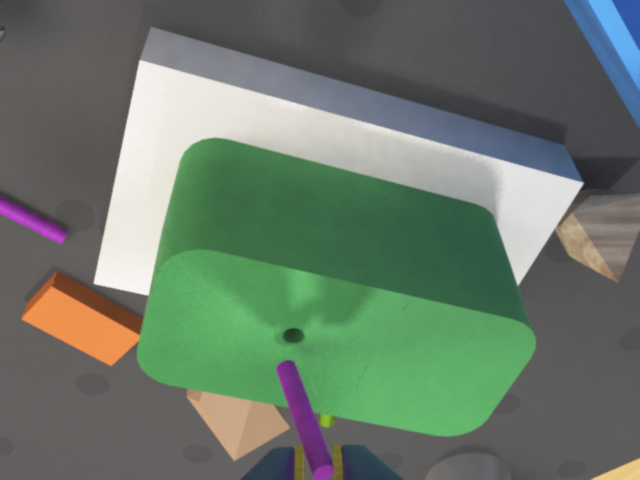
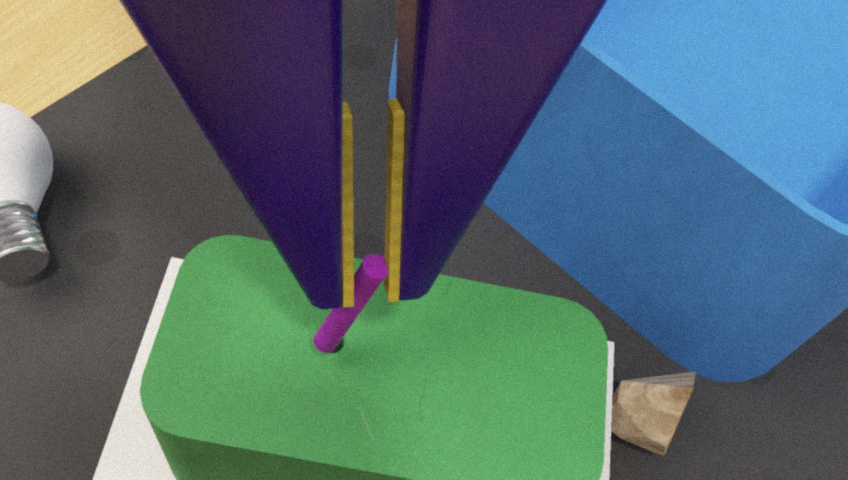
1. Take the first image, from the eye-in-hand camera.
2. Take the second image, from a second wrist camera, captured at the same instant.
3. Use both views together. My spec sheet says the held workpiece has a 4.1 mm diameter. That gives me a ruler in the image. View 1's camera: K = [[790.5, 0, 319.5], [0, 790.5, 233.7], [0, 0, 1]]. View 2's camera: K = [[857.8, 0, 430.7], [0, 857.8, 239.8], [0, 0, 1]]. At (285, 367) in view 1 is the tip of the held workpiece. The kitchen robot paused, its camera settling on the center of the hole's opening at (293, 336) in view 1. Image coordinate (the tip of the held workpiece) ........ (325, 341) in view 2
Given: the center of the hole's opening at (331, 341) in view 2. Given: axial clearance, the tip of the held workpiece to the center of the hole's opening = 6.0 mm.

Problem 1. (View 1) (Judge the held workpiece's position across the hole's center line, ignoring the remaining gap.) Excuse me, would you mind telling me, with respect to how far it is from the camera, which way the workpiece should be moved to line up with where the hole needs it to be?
Nearer the camera
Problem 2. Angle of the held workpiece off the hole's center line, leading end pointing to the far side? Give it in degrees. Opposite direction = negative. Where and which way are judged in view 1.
1
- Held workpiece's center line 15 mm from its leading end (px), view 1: (306, 424)
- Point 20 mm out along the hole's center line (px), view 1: (294, 414)
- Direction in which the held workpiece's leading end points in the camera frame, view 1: [-0.29, -0.58, 0.76]
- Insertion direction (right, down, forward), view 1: [-0.03, -0.62, 0.79]
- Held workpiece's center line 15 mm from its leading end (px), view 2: (352, 301)
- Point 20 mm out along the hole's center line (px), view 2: (336, 289)
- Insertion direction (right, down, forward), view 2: [-0.13, 0.51, 0.85]
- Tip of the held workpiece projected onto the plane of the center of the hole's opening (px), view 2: (324, 355)
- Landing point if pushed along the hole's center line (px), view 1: (285, 345)
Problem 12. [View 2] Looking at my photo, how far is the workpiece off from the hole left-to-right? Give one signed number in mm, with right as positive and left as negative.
-1.2 mm
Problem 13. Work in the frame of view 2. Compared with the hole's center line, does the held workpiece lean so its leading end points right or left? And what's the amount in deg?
15° left
